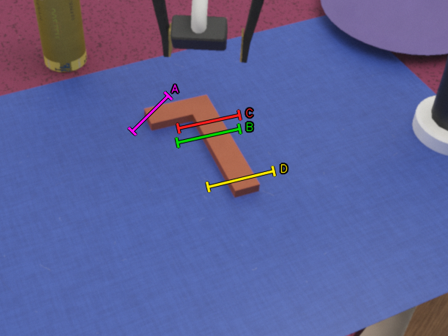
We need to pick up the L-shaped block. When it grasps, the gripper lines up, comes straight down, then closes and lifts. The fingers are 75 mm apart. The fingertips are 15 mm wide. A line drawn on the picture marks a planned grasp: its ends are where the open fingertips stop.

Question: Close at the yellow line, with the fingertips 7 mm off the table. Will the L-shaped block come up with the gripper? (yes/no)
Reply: yes
